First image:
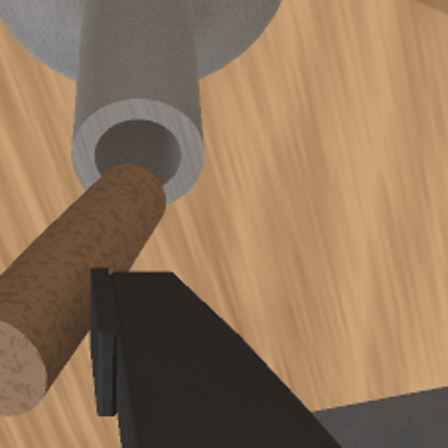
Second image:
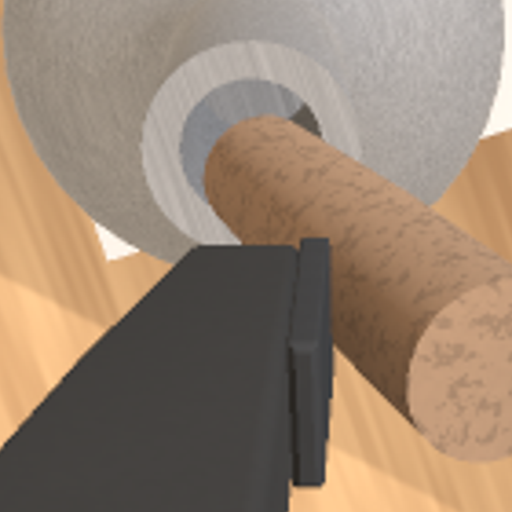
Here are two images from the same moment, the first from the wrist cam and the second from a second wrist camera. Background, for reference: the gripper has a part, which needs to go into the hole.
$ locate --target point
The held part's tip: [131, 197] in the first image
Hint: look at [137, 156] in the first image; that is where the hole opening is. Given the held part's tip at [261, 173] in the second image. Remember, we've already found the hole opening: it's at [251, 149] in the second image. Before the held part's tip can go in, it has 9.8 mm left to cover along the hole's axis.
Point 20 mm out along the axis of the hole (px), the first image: [137, 245]
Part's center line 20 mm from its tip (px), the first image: [72, 269]
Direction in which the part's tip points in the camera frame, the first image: [0.40, -0.44, 0.80]
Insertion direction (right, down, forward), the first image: [0.06, -0.59, 0.81]
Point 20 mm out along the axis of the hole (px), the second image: [249, 200]
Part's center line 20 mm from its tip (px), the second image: [360, 257]
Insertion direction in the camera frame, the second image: [-0.09, -0.20, 0.97]
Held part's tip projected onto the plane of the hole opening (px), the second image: [261, 149]
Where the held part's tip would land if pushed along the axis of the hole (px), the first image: [131, 156]
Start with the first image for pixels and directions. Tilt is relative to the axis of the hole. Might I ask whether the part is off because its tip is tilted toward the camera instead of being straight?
No
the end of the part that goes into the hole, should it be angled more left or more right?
left
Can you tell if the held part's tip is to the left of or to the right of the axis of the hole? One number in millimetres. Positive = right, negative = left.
-1
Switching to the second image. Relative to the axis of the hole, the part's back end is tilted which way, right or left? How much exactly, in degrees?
20.1° right
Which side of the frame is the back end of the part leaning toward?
Right
